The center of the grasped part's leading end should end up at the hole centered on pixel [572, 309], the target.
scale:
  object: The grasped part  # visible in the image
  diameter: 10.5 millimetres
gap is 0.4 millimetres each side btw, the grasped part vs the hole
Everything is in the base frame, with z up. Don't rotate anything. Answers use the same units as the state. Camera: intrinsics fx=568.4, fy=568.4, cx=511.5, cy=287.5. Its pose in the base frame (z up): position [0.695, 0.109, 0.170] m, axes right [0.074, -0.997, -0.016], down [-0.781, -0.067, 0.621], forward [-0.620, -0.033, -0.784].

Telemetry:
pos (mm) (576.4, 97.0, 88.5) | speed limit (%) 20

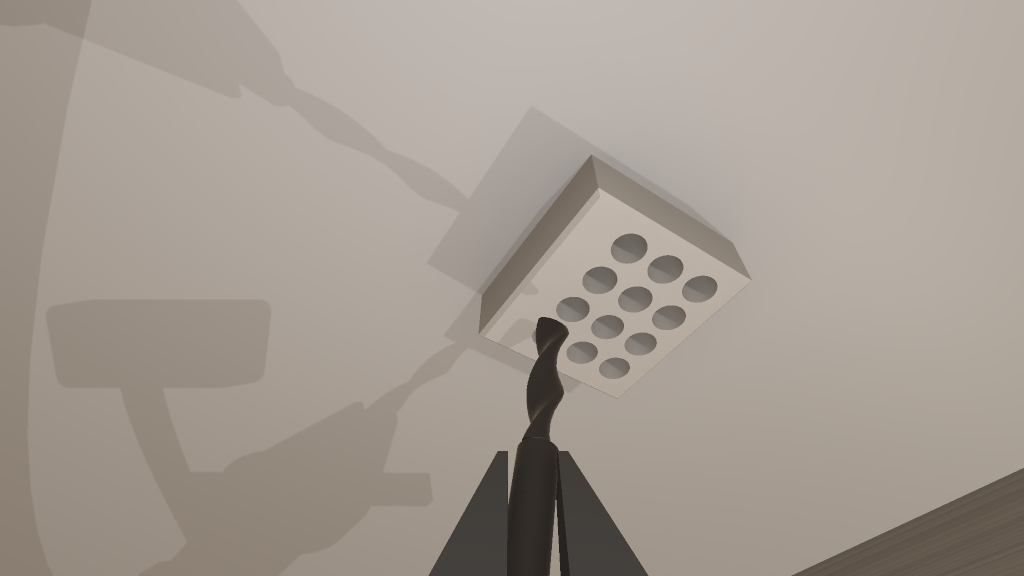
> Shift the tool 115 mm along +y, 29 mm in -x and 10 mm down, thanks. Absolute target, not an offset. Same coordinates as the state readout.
(547.4, 212.0, 78.5)

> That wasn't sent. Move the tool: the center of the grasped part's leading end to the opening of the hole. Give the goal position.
(575.0, 89.8, 78.5)
